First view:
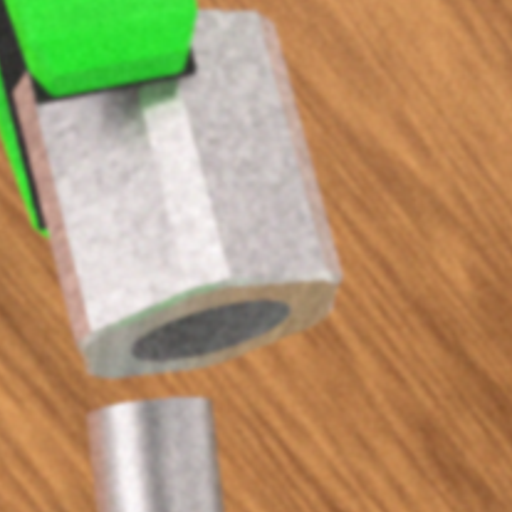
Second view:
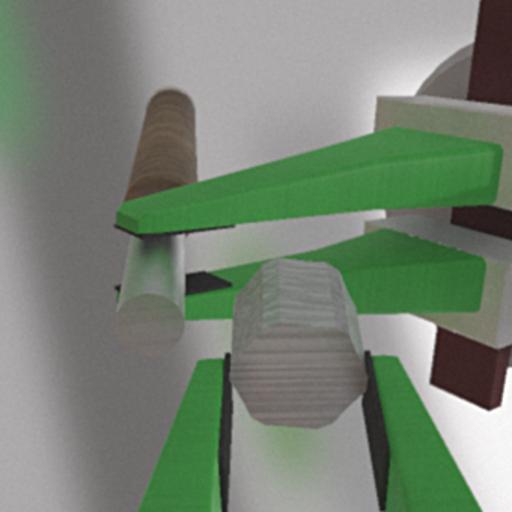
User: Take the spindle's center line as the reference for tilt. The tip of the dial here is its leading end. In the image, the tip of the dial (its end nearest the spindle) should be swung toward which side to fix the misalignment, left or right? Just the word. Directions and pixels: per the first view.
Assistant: left
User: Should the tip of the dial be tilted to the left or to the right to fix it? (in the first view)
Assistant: The tip should be tilted to the left.
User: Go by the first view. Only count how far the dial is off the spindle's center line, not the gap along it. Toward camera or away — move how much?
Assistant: 17.4 mm away from the camera.
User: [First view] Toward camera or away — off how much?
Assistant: 17.4 mm toward the camera.
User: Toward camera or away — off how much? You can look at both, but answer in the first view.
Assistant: 17.4 mm toward the camera.
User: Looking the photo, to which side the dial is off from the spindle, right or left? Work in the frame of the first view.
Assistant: Right
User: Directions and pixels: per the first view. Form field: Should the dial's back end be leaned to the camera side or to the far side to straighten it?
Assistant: The back end should be leaned 4° to the camera side.
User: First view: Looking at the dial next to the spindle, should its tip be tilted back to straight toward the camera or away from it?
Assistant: Its tip should be tilted back away from the camera.
